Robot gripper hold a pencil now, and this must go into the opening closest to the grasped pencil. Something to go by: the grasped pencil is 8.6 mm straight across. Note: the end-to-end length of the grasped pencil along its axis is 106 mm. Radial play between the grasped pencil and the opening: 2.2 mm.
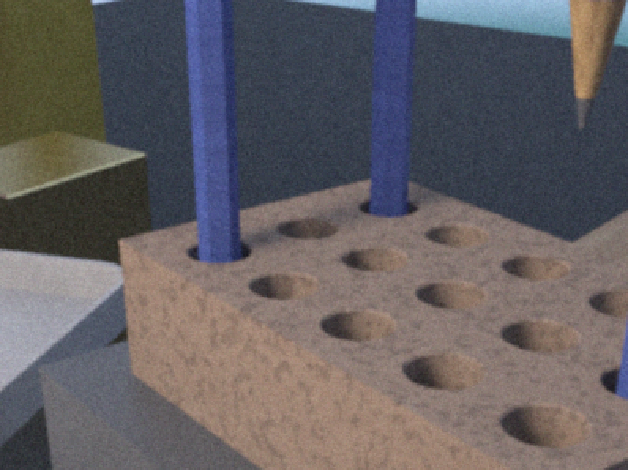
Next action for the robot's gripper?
It's lined up and straight, so slide it straight in.
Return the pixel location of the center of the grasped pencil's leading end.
(582, 128)
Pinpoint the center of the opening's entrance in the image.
(545, 424)
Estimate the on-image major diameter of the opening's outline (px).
88
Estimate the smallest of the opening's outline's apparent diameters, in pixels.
42
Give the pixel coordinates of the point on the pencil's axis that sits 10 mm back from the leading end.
(592, 48)
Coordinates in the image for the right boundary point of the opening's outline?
(589, 429)
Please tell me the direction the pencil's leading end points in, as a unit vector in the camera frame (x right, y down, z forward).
[0.00, 0.85, 0.53]
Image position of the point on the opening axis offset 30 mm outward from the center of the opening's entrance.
(569, 231)
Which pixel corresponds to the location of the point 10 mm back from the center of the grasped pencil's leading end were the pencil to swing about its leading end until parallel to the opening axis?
(591, 48)
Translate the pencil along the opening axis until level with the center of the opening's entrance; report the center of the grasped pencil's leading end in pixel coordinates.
(546, 419)
